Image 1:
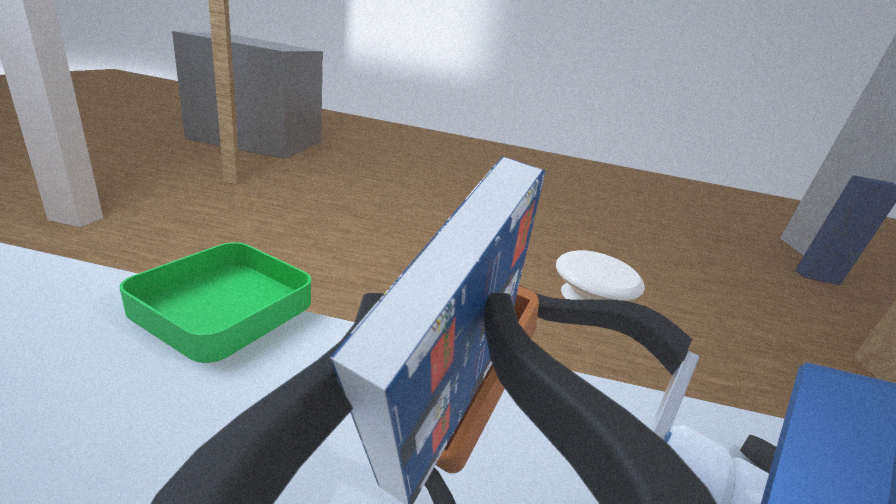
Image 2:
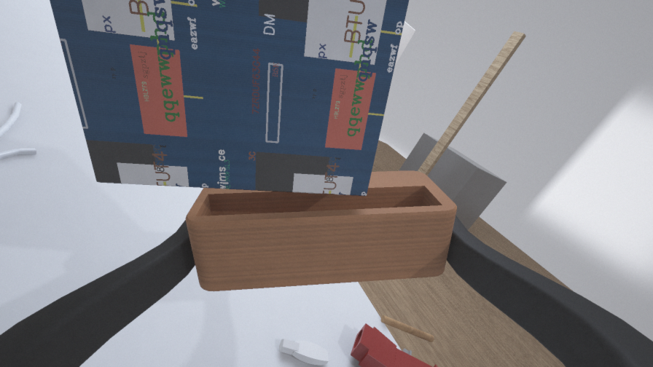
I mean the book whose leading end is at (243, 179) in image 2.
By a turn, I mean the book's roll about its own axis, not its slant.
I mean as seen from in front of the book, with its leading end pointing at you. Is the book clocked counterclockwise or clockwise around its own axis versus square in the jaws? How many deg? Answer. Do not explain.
31.0 degrees counterclockwise
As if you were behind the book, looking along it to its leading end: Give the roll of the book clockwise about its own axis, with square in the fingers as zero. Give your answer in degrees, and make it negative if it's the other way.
31.0
